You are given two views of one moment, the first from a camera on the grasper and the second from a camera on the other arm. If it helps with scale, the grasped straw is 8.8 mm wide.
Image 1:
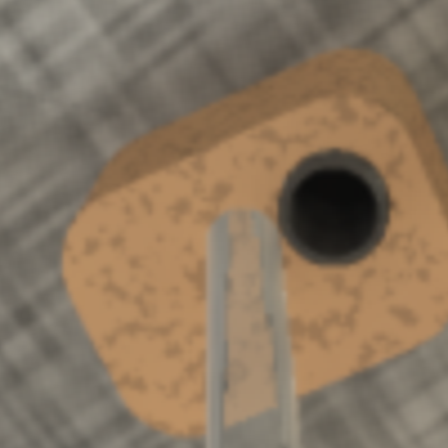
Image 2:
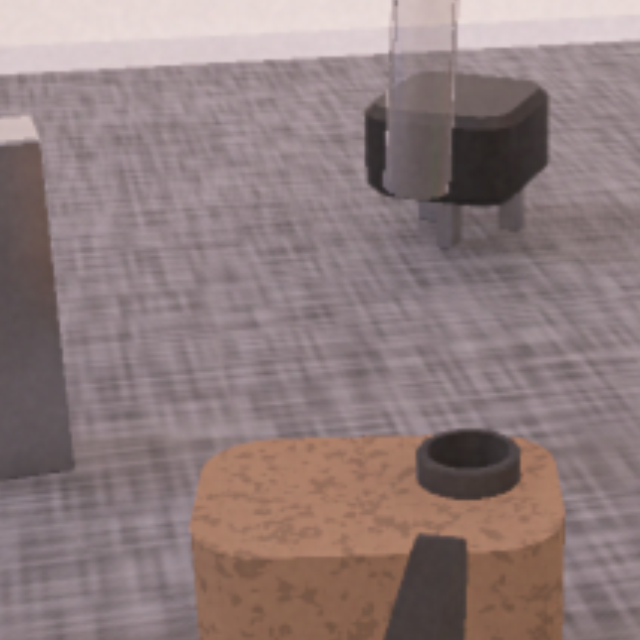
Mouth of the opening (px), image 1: [333, 212]
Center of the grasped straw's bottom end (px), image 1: [243, 244]
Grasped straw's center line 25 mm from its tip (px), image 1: [246, 309]
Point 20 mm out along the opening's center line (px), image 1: [327, 249]
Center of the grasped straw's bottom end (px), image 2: [416, 187]
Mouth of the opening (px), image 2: [468, 449]
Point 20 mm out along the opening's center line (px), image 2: [467, 318]
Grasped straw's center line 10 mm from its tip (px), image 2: [419, 117]
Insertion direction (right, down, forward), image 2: [-0.02, 0.92, 0.40]
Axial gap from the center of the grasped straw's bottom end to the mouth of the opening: 36.4 mm
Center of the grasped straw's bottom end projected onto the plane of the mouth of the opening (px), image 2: [421, 427]
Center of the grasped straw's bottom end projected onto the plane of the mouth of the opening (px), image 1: [262, 177]
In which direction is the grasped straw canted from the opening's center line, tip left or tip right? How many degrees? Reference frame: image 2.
3° left
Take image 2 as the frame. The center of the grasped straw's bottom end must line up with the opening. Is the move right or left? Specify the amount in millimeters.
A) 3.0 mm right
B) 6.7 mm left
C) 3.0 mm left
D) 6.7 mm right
D
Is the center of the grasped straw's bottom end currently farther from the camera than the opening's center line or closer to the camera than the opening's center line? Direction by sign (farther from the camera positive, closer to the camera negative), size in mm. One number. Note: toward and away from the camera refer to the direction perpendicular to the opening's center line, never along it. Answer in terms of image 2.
7.7
